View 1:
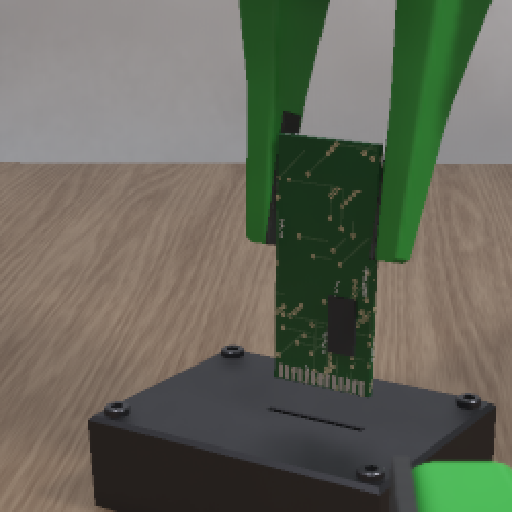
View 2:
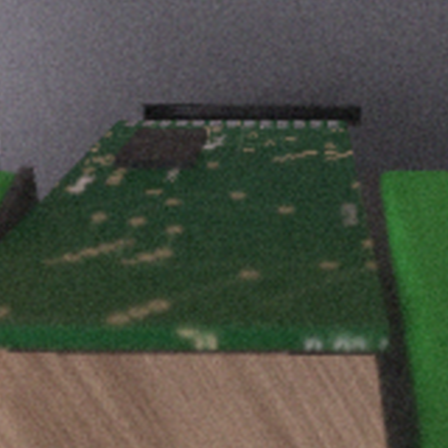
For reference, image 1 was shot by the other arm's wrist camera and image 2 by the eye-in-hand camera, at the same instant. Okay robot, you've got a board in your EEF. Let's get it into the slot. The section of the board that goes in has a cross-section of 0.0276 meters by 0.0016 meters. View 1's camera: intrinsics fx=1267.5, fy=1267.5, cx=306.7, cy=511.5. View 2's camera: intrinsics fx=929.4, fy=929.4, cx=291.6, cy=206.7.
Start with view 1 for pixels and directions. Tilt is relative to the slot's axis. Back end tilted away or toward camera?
away
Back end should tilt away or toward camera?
toward
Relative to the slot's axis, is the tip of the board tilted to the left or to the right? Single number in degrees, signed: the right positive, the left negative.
-2
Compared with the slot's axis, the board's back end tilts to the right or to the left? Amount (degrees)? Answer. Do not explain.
right, 2 degrees
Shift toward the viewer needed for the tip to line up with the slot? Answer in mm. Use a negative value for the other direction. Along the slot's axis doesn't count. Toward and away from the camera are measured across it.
-1
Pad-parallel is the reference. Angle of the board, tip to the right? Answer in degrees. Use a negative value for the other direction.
-1
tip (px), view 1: (322, 386)
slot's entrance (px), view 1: (315, 418)
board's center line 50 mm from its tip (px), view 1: (327, 186)
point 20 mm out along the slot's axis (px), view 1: (315, 344)
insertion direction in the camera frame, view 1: [0.01, 0.90, 0.45]
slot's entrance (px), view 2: (251, 114)
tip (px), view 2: (231, 126)
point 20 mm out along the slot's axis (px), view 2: (243, 142)
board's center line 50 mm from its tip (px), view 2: (179, 272)
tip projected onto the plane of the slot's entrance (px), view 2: (236, 115)
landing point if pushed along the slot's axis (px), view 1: (322, 419)
